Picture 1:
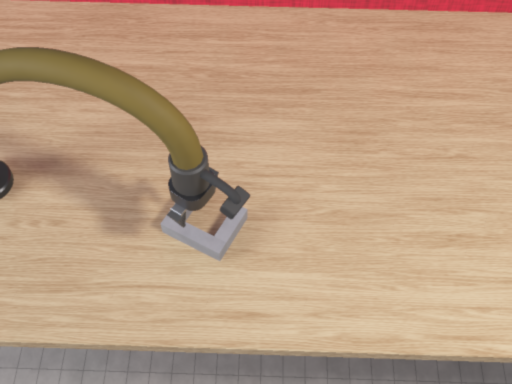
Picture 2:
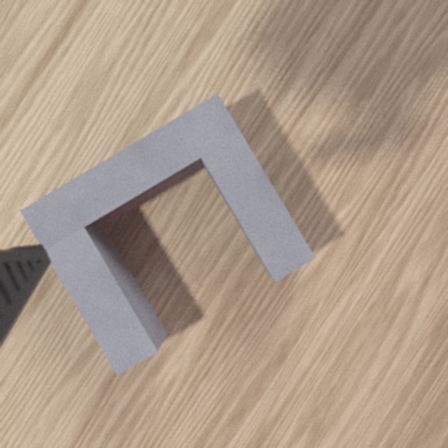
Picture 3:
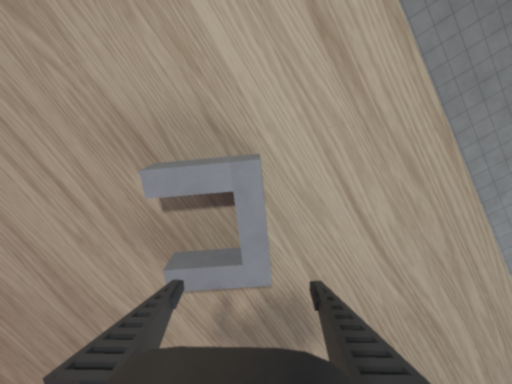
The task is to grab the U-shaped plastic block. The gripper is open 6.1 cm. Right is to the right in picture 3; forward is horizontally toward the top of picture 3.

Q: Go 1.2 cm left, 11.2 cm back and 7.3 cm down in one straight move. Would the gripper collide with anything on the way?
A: No.
